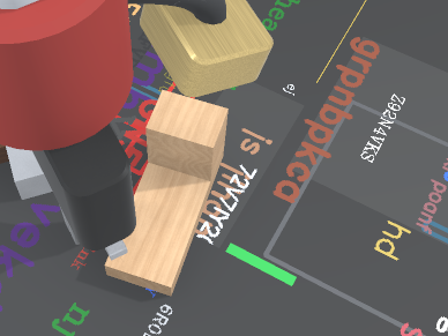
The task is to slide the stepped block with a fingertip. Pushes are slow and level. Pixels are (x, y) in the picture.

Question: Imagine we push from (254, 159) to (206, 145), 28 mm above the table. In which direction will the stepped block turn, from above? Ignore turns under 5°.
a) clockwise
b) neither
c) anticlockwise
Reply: c
